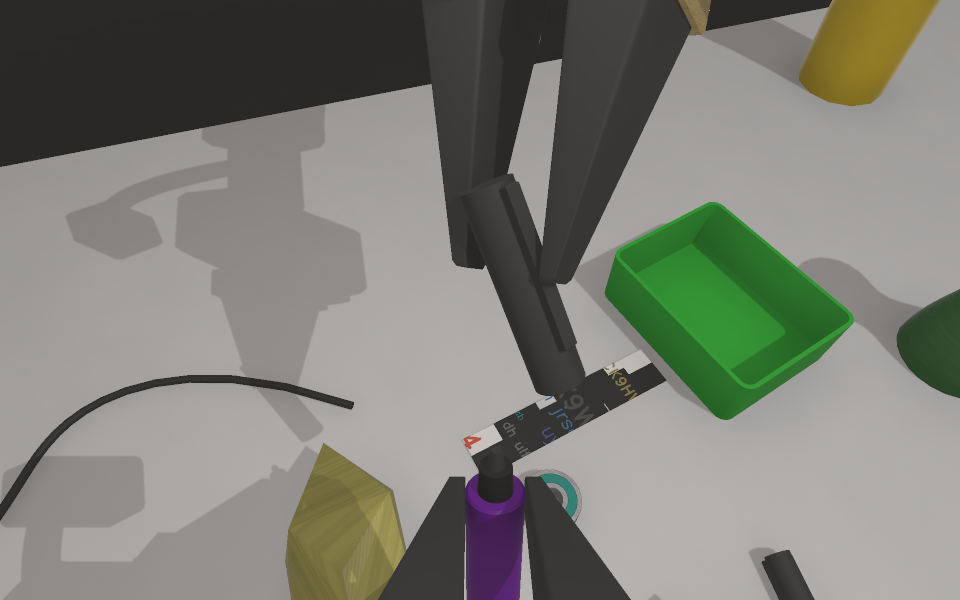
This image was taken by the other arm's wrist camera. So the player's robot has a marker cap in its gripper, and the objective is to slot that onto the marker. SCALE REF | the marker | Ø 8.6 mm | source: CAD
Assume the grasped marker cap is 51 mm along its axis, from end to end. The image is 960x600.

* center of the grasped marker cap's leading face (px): (560, 382)
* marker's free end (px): (496, 449)
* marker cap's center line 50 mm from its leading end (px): (486, 188)
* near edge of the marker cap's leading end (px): (559, 395)
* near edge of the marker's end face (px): (495, 453)
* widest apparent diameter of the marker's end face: 11 px
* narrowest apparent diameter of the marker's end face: 8 px
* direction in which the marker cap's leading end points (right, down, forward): [0.36, 0.89, 0.27]
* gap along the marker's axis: 7.0 mm
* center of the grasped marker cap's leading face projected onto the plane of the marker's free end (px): (558, 405)
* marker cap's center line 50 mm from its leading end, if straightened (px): (577, 180)

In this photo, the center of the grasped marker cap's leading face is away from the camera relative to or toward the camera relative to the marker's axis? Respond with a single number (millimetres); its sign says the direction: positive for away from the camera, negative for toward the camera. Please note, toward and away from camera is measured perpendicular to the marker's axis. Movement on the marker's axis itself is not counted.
17.8

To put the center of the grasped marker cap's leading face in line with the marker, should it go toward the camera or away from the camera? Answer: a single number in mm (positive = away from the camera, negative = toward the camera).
-17.8

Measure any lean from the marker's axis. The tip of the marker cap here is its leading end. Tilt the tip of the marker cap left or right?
Left

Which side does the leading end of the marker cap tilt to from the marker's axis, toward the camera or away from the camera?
toward
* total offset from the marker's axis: 22.7 mm
